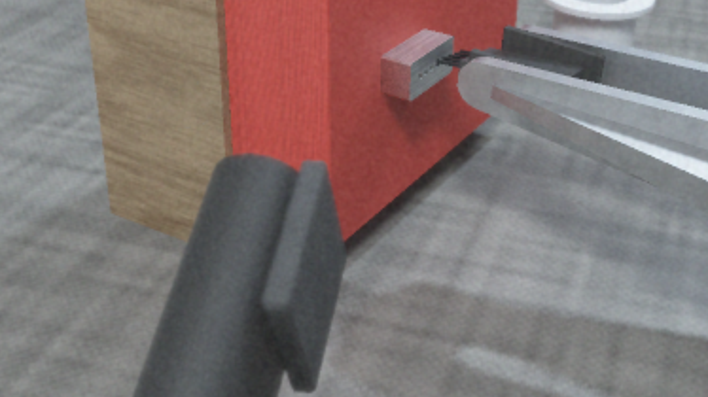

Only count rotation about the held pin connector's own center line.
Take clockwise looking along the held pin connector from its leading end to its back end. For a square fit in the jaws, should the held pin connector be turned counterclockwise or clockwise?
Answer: Clockwise
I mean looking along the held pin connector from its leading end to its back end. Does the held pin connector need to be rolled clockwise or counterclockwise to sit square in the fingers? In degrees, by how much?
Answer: Clockwise, 7°
